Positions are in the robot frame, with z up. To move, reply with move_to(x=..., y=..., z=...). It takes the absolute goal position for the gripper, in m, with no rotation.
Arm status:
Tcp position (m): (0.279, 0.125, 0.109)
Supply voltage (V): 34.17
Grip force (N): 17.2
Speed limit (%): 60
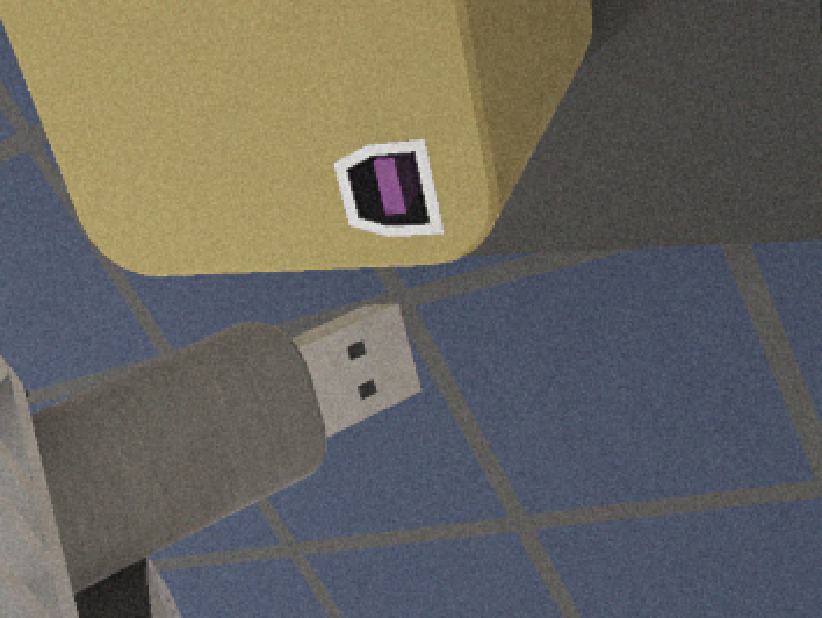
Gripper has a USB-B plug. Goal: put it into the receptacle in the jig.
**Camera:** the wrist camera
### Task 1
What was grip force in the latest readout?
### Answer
17.2 N
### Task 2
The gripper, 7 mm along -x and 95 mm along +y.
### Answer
move_to(x=0.272, y=0.220, z=0.109)
